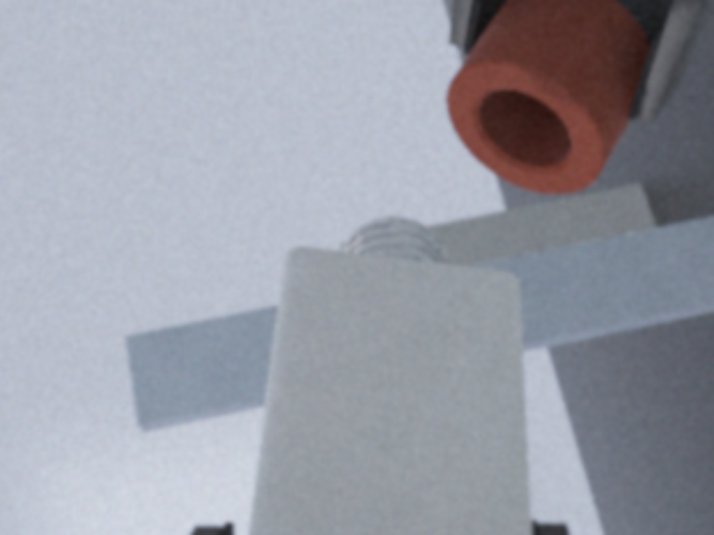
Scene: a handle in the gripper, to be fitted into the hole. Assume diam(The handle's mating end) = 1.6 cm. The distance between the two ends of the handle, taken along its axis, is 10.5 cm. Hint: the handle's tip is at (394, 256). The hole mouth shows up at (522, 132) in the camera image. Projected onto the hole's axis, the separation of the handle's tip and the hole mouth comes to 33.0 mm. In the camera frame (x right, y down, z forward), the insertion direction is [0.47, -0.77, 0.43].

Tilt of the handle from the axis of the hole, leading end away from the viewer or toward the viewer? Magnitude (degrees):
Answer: 27° away

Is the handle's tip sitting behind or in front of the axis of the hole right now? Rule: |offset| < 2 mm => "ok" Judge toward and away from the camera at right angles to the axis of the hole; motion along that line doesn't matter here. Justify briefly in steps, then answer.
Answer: Leading end at (394, 256), hole at (522, 132)
Gap along the axis ≈ 33.0 mm
Pushed straight in, it lands at (494, 107)
Its miss has a component of 5.1 px toward the viewer
Scale that way ≈ 3.84 px/mm
Offset = 5.1 / 3.84 = 1.3 mm
So: ok

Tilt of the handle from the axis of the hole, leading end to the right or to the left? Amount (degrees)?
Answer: 19° left
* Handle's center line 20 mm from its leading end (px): (390, 346)
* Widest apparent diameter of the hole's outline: 102 px
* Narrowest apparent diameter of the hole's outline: 64 px
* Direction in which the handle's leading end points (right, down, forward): [0.00, -0.68, 0.73]
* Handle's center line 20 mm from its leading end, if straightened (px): (326, 359)
